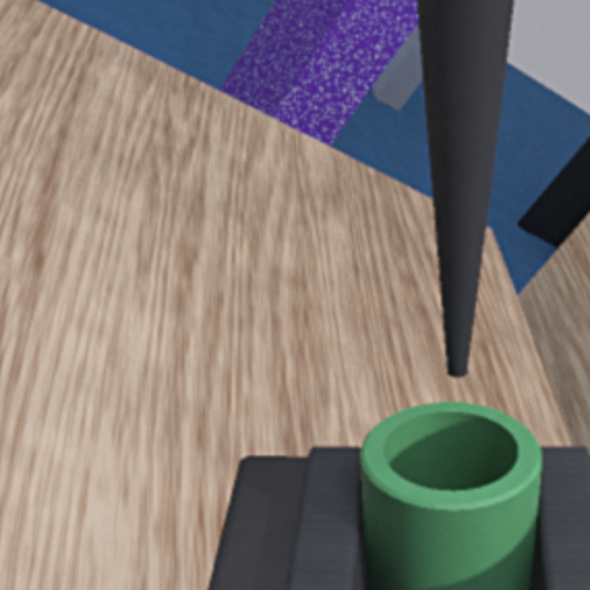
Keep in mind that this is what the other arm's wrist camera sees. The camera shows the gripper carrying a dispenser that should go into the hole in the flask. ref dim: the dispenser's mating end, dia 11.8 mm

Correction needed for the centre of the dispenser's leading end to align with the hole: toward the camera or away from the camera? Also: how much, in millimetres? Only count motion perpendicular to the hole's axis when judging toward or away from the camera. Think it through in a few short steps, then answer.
Tip at [457, 372], hole at [451, 449]
Gap along the axis ≈ 0.2 mm
Pushed straight in, it lands at [457, 373]
Its miss has a component of 75.3 px away from the camera
Scale that way ≈ 5.08 px/mm
Offset = 75.3 / 5.08 = 14.8 mm
=> Toward, 14.8 mm
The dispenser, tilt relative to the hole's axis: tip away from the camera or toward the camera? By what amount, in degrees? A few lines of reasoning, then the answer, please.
Tip at [457, 372]
30 mm back along its center line: [462, 120]
If it were straight, that would be at [462, 120]
The difference has a component of 0.1 px toward the camera
At about 2.67 px/mm, that's 0.1 / 2.67 = 0.0 mm
Its tail end leans asin(0.0 / 30) = 0° that way
=> 0°
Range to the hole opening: 9.6 cm
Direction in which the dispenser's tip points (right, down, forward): [-0.02, 0.91, 0.41]
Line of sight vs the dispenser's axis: 58°
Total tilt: 0°
